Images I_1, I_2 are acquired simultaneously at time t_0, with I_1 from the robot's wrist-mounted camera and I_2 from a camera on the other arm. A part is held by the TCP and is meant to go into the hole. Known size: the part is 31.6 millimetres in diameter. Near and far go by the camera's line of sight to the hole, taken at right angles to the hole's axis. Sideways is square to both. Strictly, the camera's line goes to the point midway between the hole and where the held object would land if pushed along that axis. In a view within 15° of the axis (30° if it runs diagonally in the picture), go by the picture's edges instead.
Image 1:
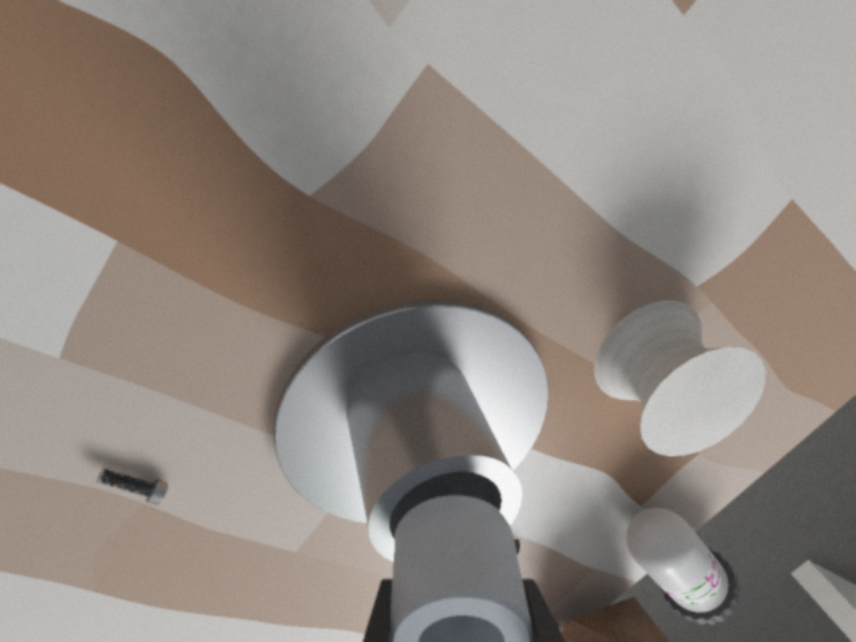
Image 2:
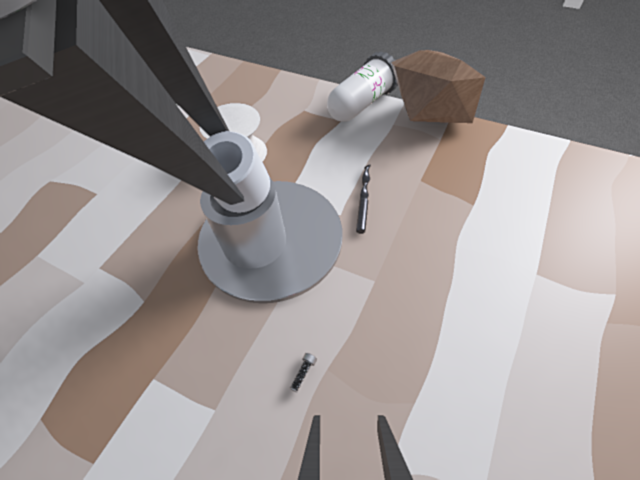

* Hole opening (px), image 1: (447, 514)
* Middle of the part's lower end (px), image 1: (453, 541)
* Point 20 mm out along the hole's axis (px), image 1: (470, 580)
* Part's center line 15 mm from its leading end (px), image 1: (457, 590)
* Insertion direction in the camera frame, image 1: [-0.23, -0.50, 0.83]
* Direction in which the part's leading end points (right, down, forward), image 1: [0.00, -0.41, 0.91]
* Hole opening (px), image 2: (238, 194)
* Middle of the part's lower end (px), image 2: (242, 186)
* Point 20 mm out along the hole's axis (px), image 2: (228, 169)
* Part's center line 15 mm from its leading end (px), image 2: (233, 172)
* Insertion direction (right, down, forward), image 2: [0.04, 0.56, 0.83]
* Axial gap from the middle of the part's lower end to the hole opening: 6 mm
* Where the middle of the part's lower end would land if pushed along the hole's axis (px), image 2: (244, 193)
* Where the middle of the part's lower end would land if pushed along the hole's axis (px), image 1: (447, 523)
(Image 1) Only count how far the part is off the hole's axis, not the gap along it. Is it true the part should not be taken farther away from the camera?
Yes
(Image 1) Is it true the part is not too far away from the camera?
No
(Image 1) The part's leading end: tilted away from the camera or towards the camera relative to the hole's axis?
Away
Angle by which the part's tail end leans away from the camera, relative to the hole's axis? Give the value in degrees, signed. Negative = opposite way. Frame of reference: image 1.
-10.0
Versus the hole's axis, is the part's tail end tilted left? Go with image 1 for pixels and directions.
Yes
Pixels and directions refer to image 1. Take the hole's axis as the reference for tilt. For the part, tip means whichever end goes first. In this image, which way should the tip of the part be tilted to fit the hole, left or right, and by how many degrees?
Left, 11.4 degrees
